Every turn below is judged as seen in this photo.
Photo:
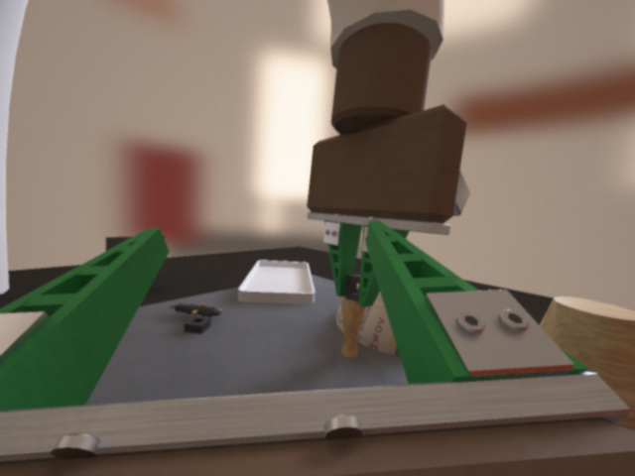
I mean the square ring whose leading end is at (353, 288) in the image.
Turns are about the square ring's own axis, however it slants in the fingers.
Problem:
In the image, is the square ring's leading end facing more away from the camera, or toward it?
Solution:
Toward

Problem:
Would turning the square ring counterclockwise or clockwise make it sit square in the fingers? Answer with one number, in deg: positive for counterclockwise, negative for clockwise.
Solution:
-7.5
